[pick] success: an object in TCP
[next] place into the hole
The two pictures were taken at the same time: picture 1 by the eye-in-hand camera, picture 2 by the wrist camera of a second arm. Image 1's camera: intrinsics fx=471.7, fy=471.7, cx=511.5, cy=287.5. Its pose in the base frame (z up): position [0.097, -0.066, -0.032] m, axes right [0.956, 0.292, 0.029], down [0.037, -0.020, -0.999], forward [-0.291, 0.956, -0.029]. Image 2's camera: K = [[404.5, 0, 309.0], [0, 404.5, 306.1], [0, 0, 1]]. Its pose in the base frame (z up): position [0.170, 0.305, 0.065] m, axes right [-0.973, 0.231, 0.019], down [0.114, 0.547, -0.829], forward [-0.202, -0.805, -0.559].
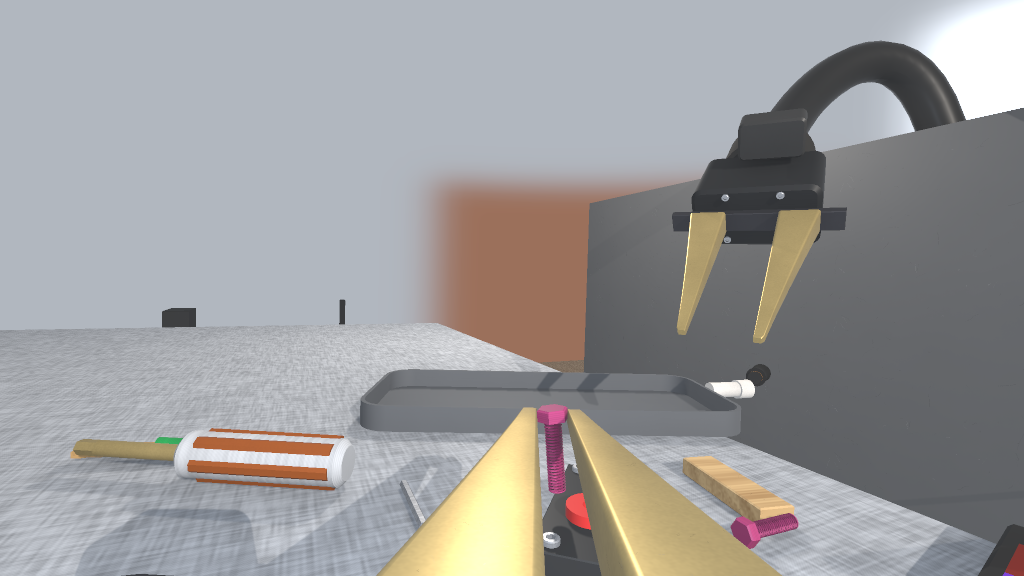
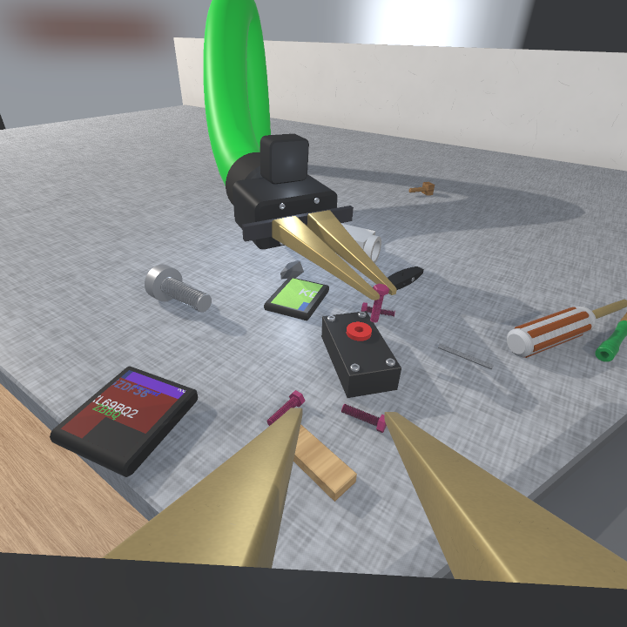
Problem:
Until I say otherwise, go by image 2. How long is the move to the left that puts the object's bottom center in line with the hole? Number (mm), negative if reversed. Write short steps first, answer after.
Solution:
Bottom at [374, 320], hole at [359, 329]
Gap along the axis ≈ 4.3 mm
Pushed straight in, it lands at [373, 325]
Its miss has a component of 13.6 px to the right
Scale that way ≈ 1.41 px/mm
Offset = 13.6 / 1.41 = 9.6 mm
Answer: 9.6
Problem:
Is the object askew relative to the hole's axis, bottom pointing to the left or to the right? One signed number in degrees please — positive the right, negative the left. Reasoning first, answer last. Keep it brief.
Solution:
Bottom at [374, 320]
20 mm back along its center line: [379, 296]
If it were straight, that would be at [377, 296]
The difference has a component of 2.3 px to the right
At about 1.47 px/mm, that's 2.3 / 1.47 = 1.6 mm
Its back end leans asin(1.6 / 20) = 5° that way, so its bottom points to the left
Answer: -5
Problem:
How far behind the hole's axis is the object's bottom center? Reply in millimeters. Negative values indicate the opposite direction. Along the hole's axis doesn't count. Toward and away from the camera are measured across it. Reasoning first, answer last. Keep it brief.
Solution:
Image 2: bottom at [374, 320], hole at [359, 329]
Image 1: bottom at [557, 489], hole at [592, 505]
Let g be the gap along the axis, d the offset away from image 2's camera, and s the offset to the right in image 2
s ≈ 9.7 mm
In image 2 it looks 7.4 mm out along the axis: 0.8 g + 0.6 d - 0.01 s = 7.4
In image 1 it looks 3.4 mm out along the axis: 0.9 g - 0.38 d + 0.22 s = 3.4
Solving: g = 4.3 mm, d = 6.8 mm
Answer: 6.8
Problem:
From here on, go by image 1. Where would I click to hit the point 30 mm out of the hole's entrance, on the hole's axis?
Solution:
[595, 415]
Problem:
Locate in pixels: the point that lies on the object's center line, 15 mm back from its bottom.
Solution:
[554, 445]
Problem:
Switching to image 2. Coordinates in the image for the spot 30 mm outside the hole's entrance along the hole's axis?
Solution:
[363, 293]
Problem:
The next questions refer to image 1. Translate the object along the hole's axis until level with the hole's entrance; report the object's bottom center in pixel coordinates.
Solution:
[556, 502]
